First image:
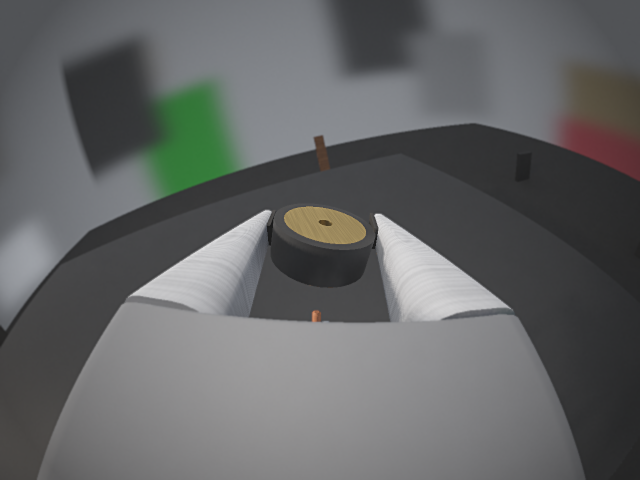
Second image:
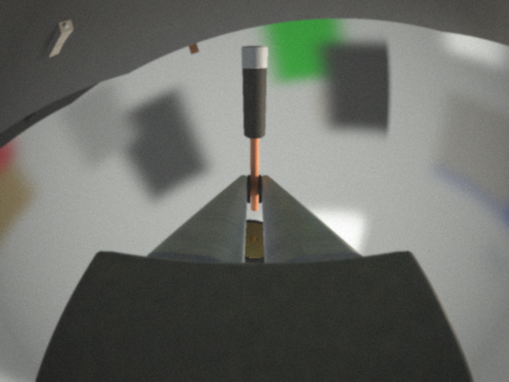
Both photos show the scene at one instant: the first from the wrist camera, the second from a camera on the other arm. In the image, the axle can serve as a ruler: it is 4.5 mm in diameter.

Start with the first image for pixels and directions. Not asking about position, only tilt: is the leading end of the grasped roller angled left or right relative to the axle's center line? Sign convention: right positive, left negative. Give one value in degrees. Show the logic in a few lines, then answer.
Leading end at (318, 258)
10 mm back along its center line: (322, 238)
If it were straight, that would be at (318, 238)
The difference has a component of 3.7 px right
At about 2.32 px/mm, that's 3.7 / 2.32 = 1.6 mm
Its tail end leans asin(1.6 / 10) = 9° that way, so its leading end points left
Answer: -9
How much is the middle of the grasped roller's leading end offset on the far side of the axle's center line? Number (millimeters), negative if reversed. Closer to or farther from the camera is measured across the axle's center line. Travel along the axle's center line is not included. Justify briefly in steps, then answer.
The first image: leading end at (318, 258), axle at (316, 311)
The second image: leading end at (253, 238), axle at (254, 209)
Let g be the gap along the axis, d the offset away from the first image's camera, and s the offset to the right in the first image
s ≈ 0.1 mm
In the first image it looks 23.9 mm out along the axis: 0.72 g + 0.69 d = 23.9
In the second image it looks 21.7 mm out along the axis: 0.72 g - 0.67 d + 0.2 s = 21.7
Solving: g = 31.6 mm, d = 1.6 mm
Answer: 1.6
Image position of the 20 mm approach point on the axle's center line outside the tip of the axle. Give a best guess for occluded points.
(317, 281)
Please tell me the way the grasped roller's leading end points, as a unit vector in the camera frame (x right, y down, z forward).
[-0.18, 0.87, 0.46]
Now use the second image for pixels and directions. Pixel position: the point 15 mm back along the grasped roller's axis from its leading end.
(251, 250)
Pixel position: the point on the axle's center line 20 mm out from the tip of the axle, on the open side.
(254, 230)
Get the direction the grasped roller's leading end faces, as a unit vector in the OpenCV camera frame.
[0.15, -0.80, -0.59]
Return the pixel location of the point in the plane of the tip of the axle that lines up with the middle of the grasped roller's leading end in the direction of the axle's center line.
(253, 208)
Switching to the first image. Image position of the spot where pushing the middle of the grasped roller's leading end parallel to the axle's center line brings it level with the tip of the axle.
(316, 309)
